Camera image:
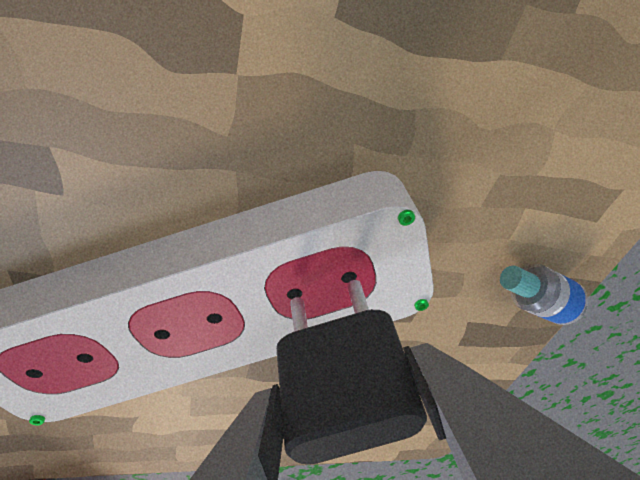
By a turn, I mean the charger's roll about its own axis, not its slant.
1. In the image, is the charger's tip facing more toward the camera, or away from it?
Away
